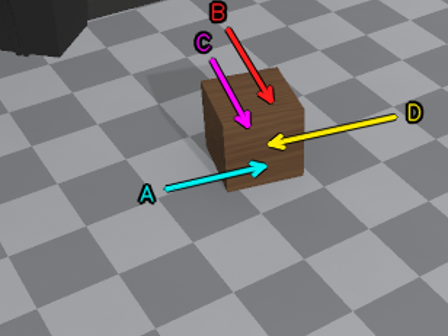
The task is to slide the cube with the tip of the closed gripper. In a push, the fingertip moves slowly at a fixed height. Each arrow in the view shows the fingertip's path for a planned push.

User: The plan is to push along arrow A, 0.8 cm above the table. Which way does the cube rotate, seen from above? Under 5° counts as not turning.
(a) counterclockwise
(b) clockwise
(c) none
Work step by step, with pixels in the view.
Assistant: The push goes from [166, 188] to [264, 166].
In the view, it goes mostly right.
The center of mass is at [252, 128]. Projected to the push's height, it's at [253, 146].
The push's line passes below the center of mass.
Pushing right, below the center of mass, turns it counterclockwise.
Answer: a
